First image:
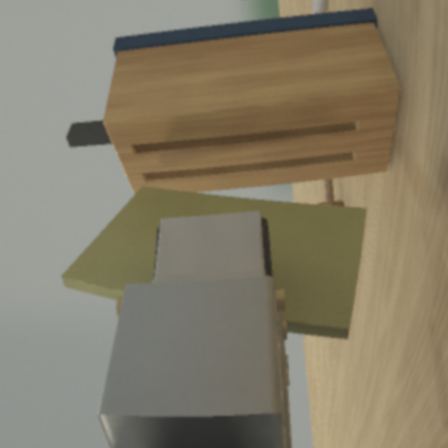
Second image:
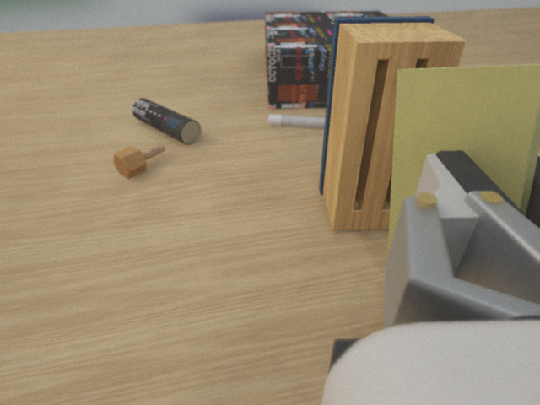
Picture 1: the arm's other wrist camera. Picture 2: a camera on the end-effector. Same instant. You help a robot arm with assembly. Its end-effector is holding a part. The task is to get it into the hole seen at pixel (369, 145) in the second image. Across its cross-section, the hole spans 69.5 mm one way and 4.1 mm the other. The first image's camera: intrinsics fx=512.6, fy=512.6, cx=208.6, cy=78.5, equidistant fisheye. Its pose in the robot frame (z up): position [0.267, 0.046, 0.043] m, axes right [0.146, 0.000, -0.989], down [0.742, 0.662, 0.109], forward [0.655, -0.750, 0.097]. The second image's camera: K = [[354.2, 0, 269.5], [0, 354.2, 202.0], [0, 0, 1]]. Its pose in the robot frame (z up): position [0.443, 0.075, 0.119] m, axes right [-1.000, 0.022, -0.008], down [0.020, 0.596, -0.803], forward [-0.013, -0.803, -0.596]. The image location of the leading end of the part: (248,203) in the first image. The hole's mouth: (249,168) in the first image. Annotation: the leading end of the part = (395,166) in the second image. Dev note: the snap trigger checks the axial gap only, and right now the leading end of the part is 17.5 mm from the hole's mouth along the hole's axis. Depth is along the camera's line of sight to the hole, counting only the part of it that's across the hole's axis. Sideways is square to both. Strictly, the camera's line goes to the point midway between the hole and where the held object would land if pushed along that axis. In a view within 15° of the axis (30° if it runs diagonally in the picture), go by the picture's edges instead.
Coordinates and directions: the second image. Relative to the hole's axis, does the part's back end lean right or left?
Right
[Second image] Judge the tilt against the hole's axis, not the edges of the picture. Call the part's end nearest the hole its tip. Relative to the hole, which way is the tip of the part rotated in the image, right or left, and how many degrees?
Left, 29 degrees
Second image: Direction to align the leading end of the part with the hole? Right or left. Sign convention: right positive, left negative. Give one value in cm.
-0.5
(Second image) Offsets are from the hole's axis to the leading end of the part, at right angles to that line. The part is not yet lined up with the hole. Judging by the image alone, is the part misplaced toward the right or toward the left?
Toward the right
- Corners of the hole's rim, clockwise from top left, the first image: (143,174), (354,153), (354,160), (146,181)
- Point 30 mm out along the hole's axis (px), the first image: (254,248)
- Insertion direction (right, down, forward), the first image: [0.00, -0.66, 0.75]
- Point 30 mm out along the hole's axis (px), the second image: (389,185)
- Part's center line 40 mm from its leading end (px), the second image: (497,195)
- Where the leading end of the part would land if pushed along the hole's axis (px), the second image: (382,144)
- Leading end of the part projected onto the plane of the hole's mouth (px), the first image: (246,157)
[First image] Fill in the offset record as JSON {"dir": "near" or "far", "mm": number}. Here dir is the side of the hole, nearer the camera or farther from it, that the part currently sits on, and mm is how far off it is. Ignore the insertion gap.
{"dir": "near", "mm": 6}
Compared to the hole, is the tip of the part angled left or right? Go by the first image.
Right.
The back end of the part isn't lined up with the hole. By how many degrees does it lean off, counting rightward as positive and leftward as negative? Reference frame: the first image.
-17°
